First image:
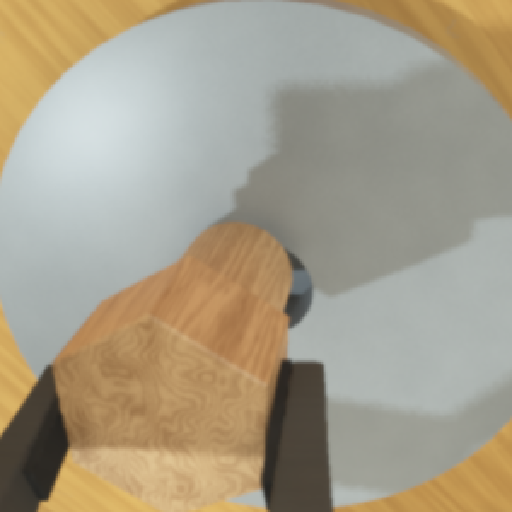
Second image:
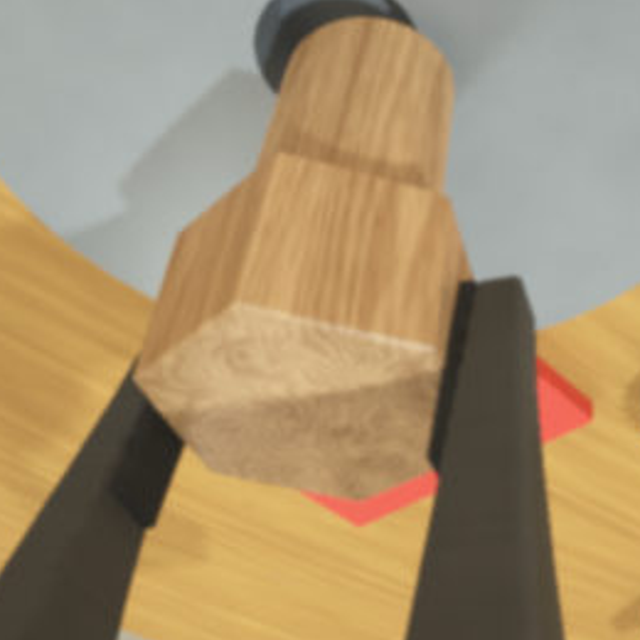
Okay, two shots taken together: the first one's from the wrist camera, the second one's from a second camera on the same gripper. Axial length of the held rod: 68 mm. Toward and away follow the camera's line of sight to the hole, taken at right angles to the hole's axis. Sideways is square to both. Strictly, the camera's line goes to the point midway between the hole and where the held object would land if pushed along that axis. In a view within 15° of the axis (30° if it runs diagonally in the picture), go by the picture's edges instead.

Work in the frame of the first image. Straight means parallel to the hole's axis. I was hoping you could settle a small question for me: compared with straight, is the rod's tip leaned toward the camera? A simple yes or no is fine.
No
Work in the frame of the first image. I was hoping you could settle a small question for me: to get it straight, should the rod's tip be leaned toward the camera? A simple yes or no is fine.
Yes
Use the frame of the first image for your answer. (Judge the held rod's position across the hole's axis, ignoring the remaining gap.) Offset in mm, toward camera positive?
4.6 mm
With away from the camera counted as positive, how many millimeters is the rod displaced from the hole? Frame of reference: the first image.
-4.6 mm
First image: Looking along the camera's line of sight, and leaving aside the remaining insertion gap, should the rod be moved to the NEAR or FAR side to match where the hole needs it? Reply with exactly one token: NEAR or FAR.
FAR
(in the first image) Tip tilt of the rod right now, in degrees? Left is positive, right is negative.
-3°
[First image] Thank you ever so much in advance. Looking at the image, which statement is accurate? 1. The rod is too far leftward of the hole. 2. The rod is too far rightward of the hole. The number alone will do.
1
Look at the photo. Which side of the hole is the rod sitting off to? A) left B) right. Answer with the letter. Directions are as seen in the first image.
A
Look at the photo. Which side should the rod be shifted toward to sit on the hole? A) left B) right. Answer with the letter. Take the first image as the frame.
B
